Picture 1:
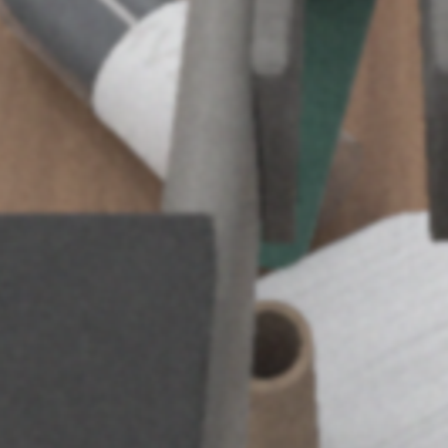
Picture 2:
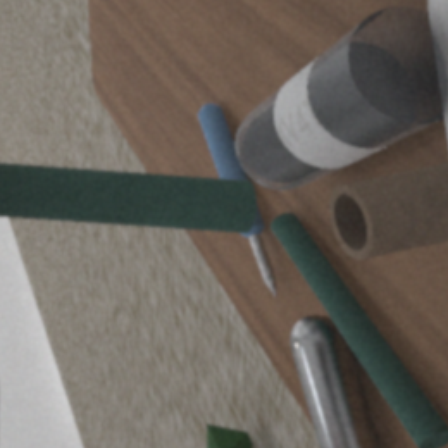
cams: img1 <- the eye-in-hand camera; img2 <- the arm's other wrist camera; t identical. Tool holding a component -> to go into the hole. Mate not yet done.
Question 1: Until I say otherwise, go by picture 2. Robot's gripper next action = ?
Swing the component's back end 15 deg down in the image, pivoting on its tip. Move the component 4.8 mm down in the image and 3.8 mm closer to the camera. Then push it straight in.
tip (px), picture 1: (274, 239)
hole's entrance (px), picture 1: (266, 344)
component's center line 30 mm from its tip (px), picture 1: (326, 33)
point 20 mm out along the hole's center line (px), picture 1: (255, 257)
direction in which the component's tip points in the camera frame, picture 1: [-0.19, 0.77, 0.61]
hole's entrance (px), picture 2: (350, 222)
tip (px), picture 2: (246, 206)
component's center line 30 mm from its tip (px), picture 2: (27, 191)
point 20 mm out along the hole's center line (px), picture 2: (206, 252)
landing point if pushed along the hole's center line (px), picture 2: (326, 190)
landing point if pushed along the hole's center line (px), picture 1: (279, 290)
